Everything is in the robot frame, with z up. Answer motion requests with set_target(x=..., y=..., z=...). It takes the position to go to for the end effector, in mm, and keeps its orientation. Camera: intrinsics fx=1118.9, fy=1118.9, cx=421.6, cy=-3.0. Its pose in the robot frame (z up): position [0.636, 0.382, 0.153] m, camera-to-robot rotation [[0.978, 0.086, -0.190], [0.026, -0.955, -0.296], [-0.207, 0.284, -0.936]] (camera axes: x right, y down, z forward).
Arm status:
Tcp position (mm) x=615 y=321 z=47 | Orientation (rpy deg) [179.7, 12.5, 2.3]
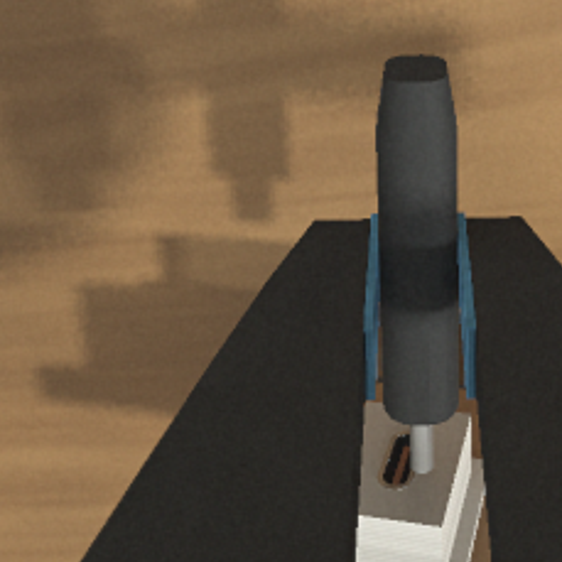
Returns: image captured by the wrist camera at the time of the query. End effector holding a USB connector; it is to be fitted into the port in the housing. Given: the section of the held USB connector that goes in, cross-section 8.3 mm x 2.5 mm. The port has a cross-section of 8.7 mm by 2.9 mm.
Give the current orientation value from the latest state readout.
[179.7, 12.5, 2.3]

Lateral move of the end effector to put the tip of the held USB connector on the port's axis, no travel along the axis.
set_target(x=612, y=321, z=45)
